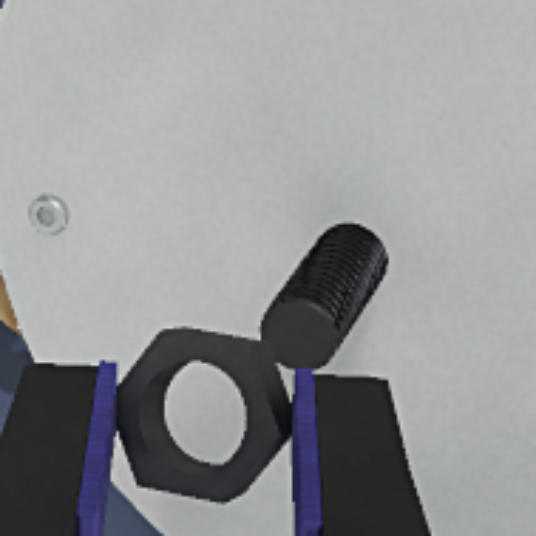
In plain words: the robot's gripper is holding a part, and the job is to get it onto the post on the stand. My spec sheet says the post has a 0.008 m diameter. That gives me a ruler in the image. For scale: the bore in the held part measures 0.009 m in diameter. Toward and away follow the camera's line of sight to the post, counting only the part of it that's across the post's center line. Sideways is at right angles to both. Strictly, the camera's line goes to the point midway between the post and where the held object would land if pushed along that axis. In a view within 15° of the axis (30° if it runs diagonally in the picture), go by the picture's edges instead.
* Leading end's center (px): (215, 410)
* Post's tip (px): (297, 336)
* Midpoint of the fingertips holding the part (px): (204, 396)
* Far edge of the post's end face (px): (278, 364)
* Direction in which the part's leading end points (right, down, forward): [0.31, -0.16, 0.94]
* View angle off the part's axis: 17°
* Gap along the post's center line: 24 mm
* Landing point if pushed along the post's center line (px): (301, 289)
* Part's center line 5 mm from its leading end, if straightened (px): (194, 438)
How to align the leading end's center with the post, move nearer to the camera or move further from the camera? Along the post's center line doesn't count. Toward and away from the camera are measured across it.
Further
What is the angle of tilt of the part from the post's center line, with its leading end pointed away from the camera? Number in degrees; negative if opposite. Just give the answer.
22
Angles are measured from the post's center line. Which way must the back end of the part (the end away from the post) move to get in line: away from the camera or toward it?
Away from the camera
